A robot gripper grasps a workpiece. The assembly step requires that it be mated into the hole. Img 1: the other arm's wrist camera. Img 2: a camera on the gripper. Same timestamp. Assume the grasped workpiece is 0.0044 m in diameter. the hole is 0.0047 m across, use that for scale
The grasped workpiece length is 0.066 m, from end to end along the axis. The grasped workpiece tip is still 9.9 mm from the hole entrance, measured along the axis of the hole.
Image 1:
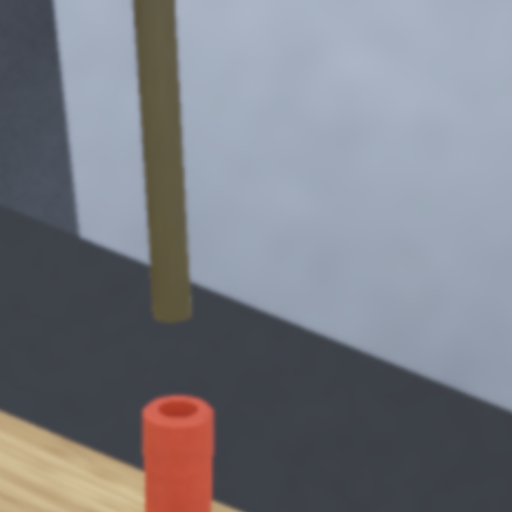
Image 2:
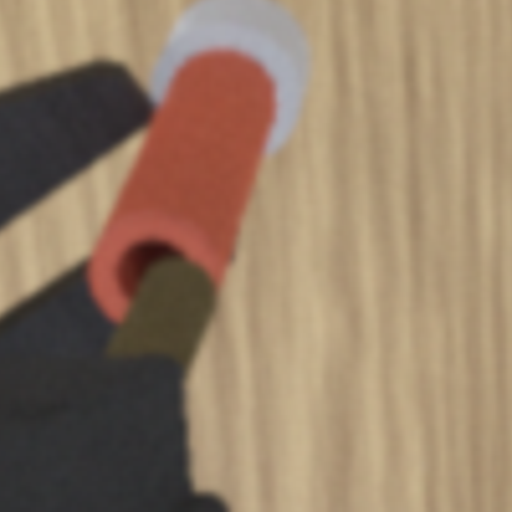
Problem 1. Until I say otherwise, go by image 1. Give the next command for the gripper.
Tilt the workpiece's back end 3.1 deg right, pivoting on its leading end. Shift the workpiece 0.6 mm right and 4.0 mm closer to the camera. Then guide it straight in.
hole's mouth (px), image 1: (178, 409)
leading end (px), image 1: (172, 316)
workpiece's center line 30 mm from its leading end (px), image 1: (156, 39)
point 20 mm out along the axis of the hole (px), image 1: (178, 240)
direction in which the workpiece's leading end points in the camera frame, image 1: [0.05, 0.90, 0.44]
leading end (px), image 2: (179, 294)
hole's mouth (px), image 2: (154, 275)
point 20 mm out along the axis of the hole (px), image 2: (99, 415)
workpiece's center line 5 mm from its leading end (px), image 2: (165, 324)
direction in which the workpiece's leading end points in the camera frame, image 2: [0.21, -0.17, 0.96]
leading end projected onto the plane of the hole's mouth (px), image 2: (201, 232)
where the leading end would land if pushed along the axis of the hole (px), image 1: (172, 394)
